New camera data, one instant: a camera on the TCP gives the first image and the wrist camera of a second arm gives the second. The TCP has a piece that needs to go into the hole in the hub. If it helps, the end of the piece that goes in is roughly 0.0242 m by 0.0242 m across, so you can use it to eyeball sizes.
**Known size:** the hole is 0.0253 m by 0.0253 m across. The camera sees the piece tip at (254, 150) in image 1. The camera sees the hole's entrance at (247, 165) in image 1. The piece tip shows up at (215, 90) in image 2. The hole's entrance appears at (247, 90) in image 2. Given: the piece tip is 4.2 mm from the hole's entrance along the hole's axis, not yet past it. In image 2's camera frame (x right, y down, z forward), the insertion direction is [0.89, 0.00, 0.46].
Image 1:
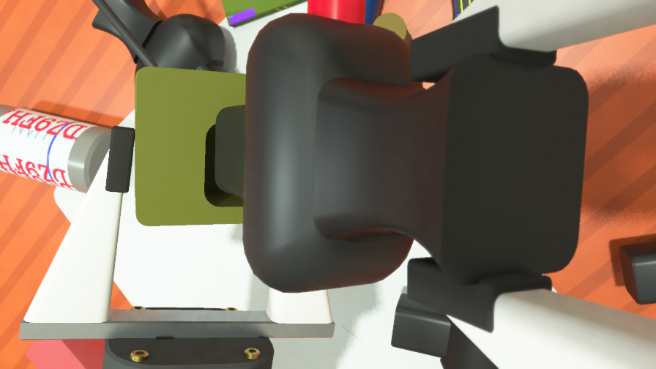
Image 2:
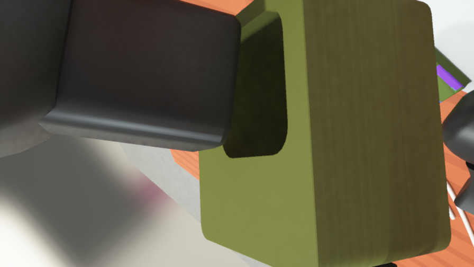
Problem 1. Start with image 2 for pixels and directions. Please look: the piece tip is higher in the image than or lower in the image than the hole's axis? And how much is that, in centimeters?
0.0 cm

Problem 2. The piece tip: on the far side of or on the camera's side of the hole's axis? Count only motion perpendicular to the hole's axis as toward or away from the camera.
Far side

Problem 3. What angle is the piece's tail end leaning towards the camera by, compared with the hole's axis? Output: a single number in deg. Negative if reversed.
-8

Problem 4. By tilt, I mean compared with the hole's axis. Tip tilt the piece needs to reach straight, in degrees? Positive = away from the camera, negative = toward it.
+8°

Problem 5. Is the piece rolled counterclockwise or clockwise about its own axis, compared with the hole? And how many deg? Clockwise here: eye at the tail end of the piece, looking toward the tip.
Clockwise, 1°

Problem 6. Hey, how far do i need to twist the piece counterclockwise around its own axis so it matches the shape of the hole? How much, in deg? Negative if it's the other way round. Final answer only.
+1

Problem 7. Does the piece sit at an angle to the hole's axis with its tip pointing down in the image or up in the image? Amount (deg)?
Down, 7°

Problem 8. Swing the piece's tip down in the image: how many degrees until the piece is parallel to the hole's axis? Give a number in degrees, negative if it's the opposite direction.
-7
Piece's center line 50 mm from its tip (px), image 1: (345, 157)
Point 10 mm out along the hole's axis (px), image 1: (255, 171)
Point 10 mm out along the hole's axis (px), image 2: (198, 87)
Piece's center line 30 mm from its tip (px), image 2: (49, 57)
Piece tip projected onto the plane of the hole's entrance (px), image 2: (235, 91)
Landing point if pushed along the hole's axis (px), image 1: (251, 148)
